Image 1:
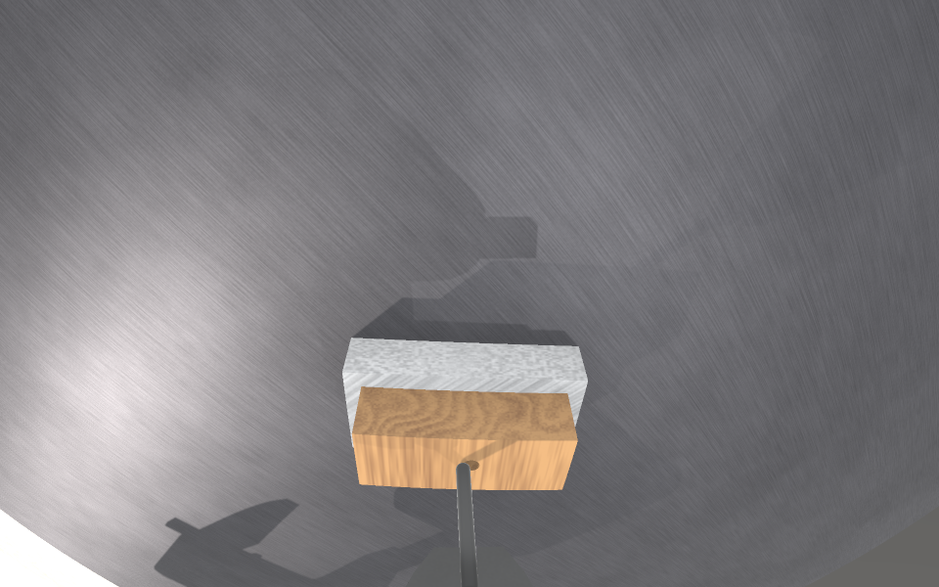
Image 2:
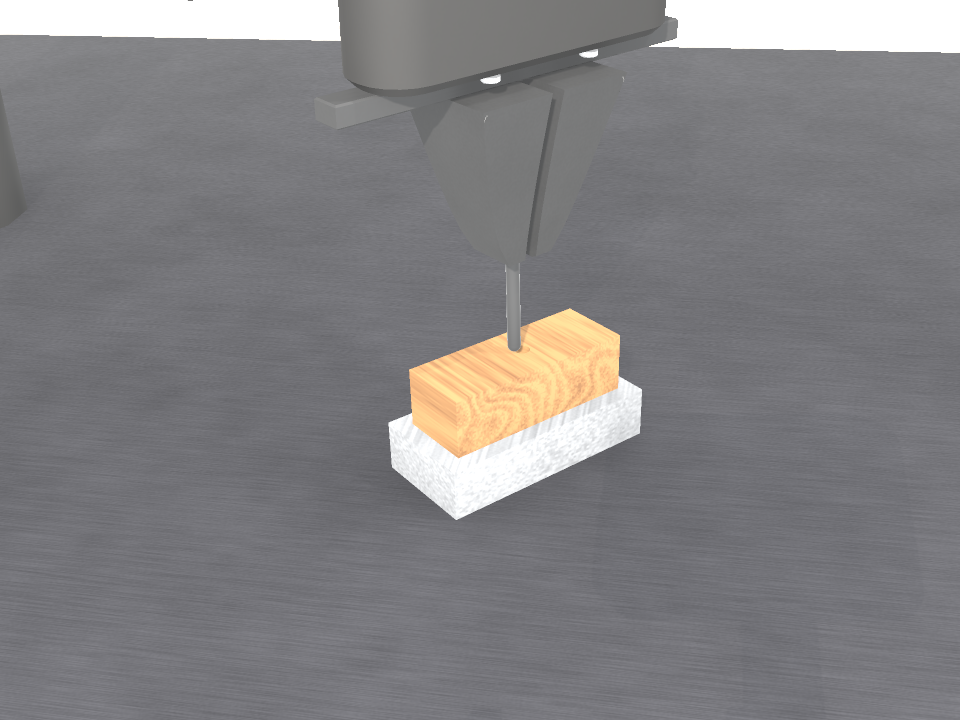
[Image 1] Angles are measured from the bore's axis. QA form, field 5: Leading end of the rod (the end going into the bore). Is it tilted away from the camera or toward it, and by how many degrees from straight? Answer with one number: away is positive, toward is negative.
3°

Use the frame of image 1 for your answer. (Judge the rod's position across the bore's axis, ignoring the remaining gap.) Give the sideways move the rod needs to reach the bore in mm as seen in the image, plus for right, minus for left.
+2.3 mm

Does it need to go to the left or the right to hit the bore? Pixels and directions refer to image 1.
right

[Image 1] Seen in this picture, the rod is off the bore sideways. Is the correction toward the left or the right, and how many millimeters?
Toward the right, 2.3 mm

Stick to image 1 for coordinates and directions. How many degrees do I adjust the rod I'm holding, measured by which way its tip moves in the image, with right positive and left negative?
2°

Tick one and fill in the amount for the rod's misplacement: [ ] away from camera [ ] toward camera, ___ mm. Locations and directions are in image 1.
Toward camera, 0.8 mm

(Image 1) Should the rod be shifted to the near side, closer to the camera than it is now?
No

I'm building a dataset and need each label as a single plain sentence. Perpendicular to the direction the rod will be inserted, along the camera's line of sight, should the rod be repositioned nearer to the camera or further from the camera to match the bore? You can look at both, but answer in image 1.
It should be repositioned further from the camera.
